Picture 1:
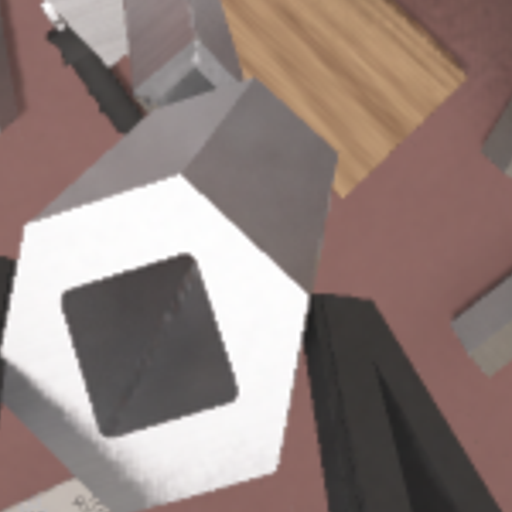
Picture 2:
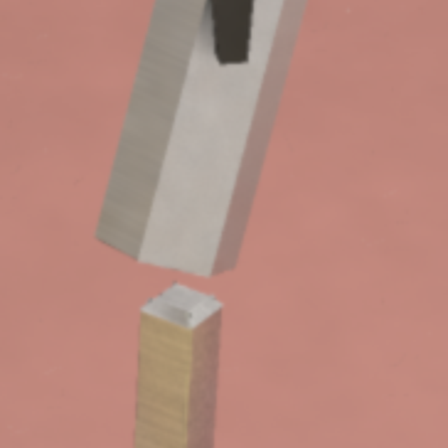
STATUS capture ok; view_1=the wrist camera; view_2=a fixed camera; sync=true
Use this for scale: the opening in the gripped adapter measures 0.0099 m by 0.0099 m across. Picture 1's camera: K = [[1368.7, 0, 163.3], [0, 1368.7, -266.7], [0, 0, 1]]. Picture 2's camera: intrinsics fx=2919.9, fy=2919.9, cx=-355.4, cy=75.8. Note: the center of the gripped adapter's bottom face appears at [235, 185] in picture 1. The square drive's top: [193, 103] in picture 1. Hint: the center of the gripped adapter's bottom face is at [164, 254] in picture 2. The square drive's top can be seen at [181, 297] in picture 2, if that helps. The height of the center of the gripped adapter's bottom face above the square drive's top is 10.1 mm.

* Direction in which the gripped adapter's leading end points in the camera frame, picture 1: [0.17, 0.11, 0.98]
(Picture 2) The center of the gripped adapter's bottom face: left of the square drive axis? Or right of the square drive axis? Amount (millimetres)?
Left, 3.0 mm
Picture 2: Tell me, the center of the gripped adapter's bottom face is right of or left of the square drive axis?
Left
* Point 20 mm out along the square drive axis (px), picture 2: [188, 184]
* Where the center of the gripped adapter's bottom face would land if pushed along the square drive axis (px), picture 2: [161, 310]
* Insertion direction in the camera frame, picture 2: [0.04, 0.89, 0.45]
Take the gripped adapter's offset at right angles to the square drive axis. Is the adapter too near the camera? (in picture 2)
Yes
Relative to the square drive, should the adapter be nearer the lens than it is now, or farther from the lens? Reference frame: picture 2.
Farther
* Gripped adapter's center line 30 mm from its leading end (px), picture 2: [213, 65]
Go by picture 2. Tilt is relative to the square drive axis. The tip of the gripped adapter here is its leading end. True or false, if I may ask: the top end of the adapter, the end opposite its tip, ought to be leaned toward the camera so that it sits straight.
True
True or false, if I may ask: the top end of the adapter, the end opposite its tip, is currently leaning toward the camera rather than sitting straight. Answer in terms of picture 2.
False
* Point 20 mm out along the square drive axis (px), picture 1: [213, 197]
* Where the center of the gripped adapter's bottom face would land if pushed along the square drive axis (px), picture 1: [223, 138]
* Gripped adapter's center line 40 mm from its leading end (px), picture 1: [171, 302]
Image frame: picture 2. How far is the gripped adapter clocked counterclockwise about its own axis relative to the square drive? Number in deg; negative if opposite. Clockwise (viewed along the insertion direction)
-21
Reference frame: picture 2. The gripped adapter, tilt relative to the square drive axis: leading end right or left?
Left
